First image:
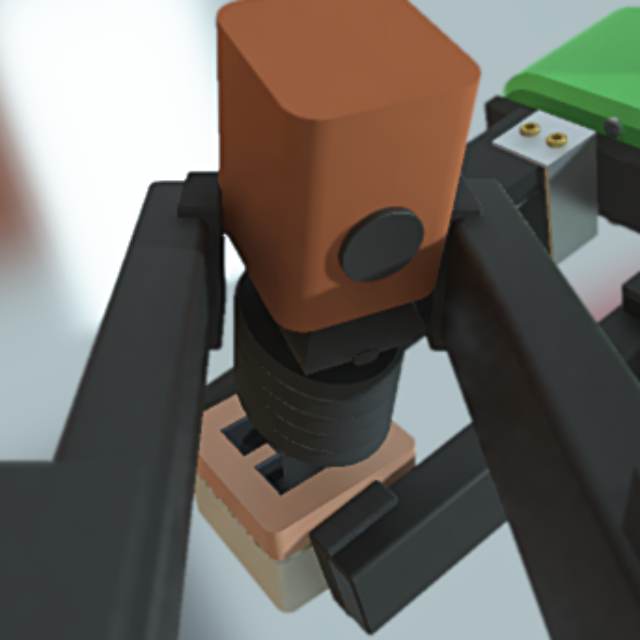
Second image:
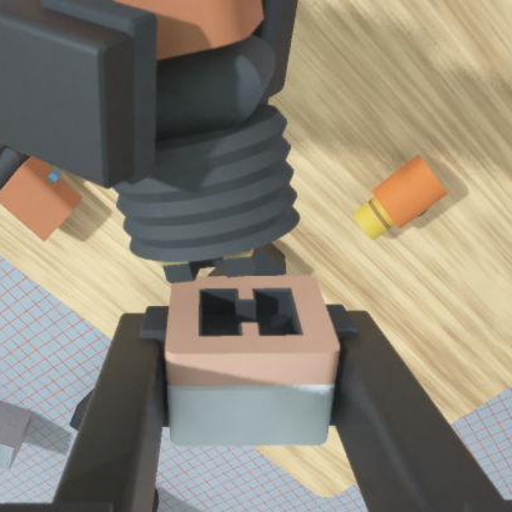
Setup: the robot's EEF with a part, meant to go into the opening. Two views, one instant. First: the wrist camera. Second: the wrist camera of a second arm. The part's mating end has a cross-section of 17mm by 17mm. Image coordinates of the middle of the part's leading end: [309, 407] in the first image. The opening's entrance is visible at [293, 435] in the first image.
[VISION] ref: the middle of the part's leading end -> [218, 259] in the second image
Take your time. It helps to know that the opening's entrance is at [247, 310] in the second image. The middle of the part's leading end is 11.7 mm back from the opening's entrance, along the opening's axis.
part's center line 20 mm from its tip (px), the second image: [196, 159]
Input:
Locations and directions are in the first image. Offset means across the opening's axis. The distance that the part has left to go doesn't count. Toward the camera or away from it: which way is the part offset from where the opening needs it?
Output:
Toward
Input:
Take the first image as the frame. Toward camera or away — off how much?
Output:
5.1 mm toward the camera.
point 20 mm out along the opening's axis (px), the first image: [283, 355]
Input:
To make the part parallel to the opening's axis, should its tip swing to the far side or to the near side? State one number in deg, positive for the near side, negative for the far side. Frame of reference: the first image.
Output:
10
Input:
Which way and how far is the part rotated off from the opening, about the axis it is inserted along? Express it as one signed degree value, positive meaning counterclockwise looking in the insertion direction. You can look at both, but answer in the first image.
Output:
-12°
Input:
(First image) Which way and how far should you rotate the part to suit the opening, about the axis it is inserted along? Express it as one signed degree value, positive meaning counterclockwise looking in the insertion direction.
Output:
+12°
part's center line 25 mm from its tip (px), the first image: [317, 311]
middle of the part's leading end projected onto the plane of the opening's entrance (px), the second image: [218, 311]
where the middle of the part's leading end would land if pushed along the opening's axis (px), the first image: [314, 453]
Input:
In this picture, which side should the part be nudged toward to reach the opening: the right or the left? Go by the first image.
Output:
It should be nudged toward the left.
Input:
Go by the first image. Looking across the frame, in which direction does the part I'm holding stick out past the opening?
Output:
To the right.
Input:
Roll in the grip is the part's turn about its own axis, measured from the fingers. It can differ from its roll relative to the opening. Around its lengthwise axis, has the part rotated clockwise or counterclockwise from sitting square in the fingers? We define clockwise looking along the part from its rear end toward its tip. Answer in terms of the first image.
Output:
counterclockwise
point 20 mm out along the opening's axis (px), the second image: [250, 218]
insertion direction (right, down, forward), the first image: [0.13, 0.82, 0.56]
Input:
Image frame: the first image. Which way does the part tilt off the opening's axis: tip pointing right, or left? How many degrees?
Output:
7° left
